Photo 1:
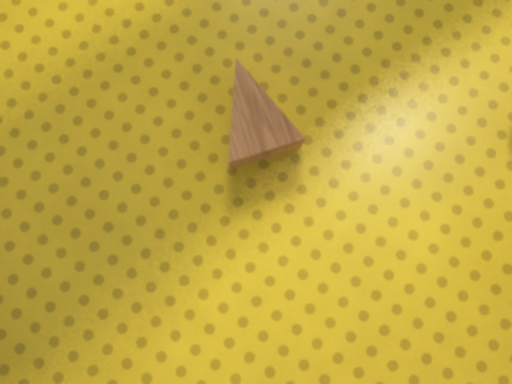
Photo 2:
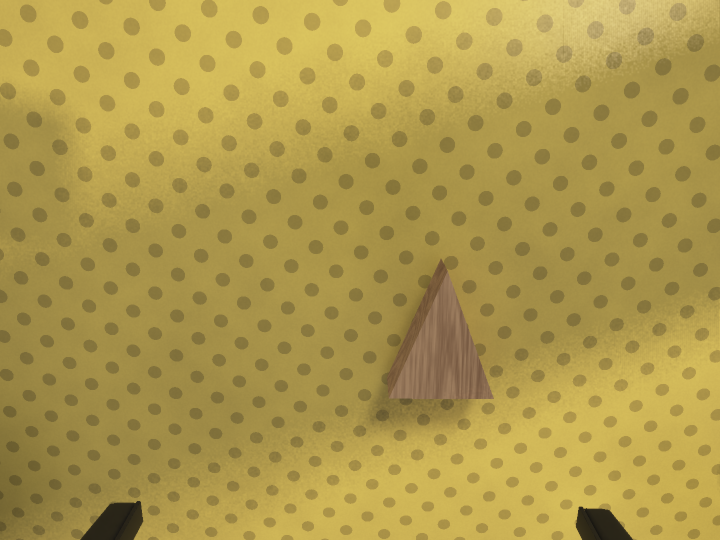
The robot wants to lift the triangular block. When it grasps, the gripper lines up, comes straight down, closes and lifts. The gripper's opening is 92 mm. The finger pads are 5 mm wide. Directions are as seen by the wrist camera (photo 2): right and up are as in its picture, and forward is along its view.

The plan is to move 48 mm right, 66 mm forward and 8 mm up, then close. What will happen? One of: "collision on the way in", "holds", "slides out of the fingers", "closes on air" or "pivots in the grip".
closes on air

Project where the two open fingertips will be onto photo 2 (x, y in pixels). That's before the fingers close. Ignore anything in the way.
(365, 397) and (639, 400)
